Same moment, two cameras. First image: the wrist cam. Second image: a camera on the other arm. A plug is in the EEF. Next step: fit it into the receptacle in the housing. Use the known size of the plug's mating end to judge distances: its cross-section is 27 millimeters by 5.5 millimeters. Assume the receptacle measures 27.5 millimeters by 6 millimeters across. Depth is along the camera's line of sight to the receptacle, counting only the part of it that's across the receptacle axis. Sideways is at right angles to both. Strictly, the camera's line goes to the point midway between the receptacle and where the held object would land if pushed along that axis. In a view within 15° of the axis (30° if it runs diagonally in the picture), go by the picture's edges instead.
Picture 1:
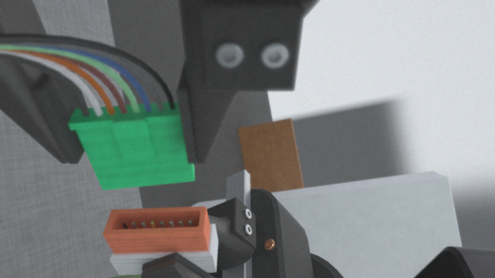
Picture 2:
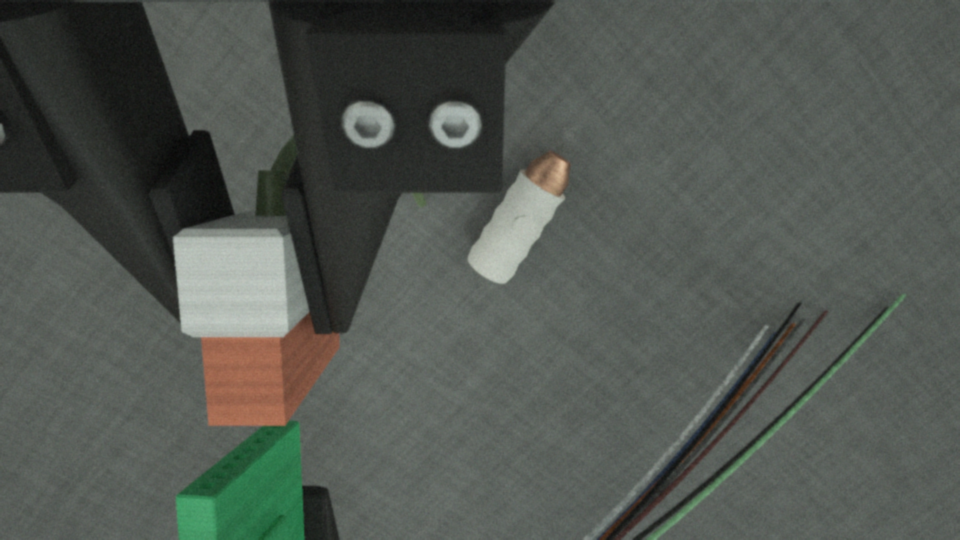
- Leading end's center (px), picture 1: (149, 179)
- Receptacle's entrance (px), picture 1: (155, 220)
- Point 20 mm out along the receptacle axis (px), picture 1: (139, 177)
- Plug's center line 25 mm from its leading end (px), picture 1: (131, 114)
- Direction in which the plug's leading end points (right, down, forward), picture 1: [-0.01, 0.74, 0.67]
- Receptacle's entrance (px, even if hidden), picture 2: (284, 379)
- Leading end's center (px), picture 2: (245, 452)
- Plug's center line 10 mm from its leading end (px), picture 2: (249, 515)
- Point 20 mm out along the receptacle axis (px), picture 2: (292, 506)
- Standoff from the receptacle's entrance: 12 mm
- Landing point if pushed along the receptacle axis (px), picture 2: (240, 378)
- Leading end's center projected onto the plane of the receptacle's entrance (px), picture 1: (158, 202)
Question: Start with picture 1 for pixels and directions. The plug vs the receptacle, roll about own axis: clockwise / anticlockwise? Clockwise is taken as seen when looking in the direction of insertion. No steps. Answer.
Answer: Anticlockwise
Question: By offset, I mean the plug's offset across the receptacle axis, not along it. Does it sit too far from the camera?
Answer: Yes.
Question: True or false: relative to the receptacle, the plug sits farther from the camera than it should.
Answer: True
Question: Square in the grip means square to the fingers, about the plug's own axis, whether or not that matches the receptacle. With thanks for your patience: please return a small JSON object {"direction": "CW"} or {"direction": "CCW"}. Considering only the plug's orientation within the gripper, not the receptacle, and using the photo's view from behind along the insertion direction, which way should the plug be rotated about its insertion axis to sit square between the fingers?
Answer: {"direction": "CW"}
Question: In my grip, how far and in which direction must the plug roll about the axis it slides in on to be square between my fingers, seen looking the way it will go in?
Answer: 7.8° clockwise
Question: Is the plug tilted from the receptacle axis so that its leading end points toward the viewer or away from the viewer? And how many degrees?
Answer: Away, 1.4°
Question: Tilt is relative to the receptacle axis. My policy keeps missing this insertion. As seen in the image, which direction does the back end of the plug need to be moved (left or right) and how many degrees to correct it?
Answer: Left, 2.6 degrees
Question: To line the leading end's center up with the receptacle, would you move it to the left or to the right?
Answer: Left
